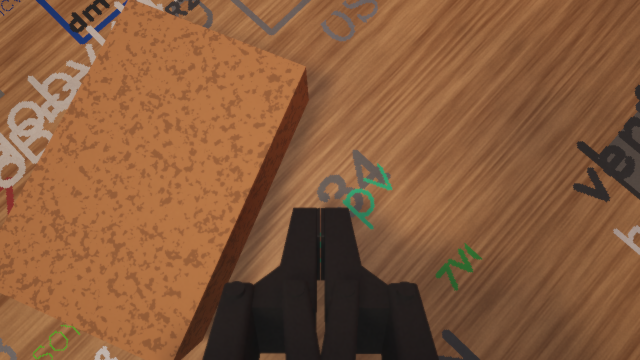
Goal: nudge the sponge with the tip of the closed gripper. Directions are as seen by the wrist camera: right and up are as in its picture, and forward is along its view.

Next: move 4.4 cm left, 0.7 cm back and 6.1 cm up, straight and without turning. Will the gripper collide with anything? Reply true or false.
true
